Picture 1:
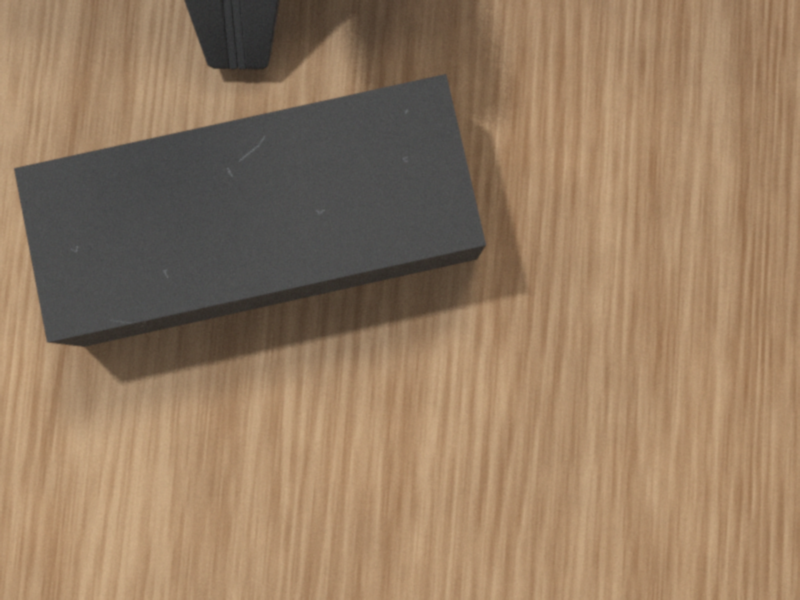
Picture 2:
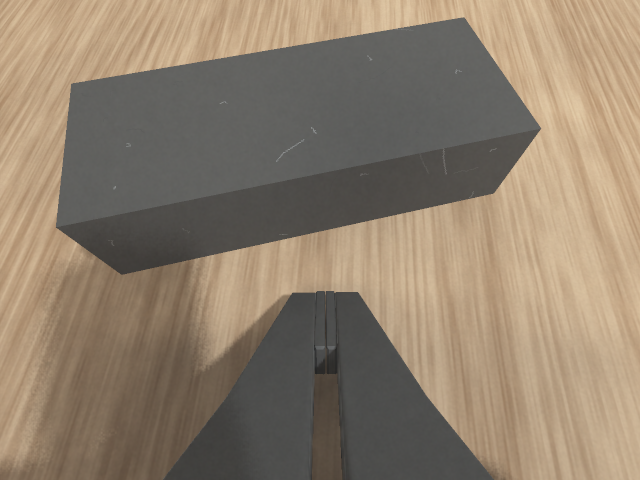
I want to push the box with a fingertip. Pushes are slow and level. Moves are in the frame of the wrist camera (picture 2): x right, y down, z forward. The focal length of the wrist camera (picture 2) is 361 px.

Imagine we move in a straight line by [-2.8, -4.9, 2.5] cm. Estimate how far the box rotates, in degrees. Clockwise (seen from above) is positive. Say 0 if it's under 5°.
33
